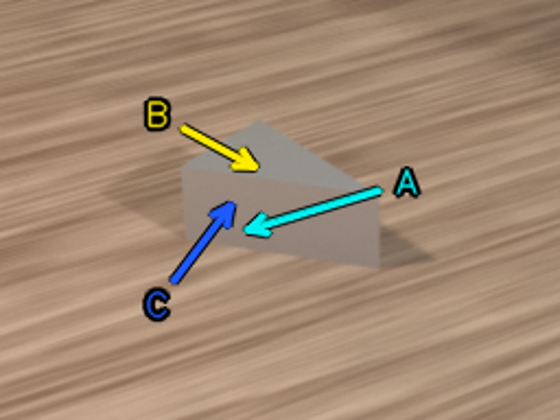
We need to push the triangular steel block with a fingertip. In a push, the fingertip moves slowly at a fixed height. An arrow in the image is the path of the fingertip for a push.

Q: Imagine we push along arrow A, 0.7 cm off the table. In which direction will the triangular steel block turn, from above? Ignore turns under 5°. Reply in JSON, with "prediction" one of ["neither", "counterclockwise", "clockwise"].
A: {"prediction": "clockwise"}
